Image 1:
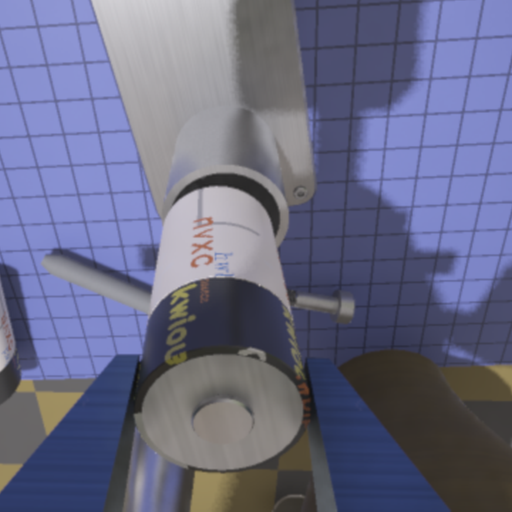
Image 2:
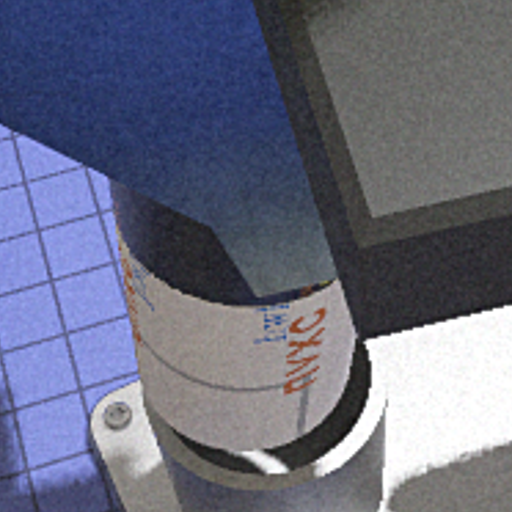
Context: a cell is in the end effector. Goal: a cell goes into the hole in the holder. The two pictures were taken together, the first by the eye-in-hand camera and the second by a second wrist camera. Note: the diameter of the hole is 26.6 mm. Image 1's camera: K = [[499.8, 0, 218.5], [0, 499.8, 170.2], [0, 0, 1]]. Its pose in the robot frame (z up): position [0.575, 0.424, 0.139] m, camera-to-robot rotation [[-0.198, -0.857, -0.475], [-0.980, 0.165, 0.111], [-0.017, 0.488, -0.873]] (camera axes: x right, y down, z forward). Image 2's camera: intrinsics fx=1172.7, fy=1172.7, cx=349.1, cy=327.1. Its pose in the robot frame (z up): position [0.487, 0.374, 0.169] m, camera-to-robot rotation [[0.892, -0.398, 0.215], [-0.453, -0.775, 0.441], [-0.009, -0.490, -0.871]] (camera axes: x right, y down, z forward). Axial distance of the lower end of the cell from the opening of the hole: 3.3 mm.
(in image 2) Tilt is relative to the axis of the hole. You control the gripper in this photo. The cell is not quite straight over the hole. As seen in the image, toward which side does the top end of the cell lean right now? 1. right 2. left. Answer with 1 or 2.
1
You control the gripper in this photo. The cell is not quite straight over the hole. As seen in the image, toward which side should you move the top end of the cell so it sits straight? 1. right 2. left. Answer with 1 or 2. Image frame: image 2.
2
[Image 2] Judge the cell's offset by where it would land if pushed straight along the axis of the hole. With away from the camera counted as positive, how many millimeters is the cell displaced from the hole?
1.6 mm
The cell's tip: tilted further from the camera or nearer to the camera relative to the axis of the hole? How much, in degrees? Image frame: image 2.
1.6 degrees further
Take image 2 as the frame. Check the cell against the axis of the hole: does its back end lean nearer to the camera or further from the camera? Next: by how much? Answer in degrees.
1.6 degrees nearer
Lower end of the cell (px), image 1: (217, 235)
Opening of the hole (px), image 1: (225, 220)
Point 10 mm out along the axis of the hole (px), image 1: (224, 246)
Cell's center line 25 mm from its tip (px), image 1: (219, 304)
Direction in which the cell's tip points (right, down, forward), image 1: [-0.02, -0.41, 0.91]
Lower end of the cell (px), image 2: (244, 353)
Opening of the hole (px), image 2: (265, 374)
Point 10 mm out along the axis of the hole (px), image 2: (258, 335)
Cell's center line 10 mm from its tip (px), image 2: (245, 313)
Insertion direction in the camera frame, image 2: [0.01, 0.49, 0.87]
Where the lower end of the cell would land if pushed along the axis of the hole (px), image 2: (246, 366)
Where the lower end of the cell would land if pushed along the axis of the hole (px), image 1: (217, 227)
